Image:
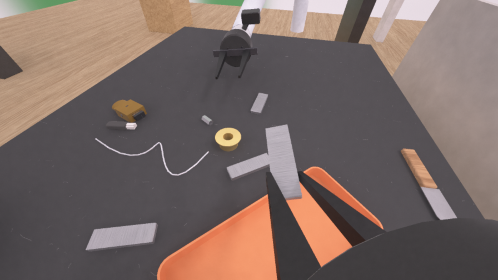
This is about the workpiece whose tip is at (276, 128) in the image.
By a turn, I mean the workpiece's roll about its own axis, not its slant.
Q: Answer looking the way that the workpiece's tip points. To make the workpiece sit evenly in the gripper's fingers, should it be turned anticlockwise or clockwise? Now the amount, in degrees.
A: 16° clockwise
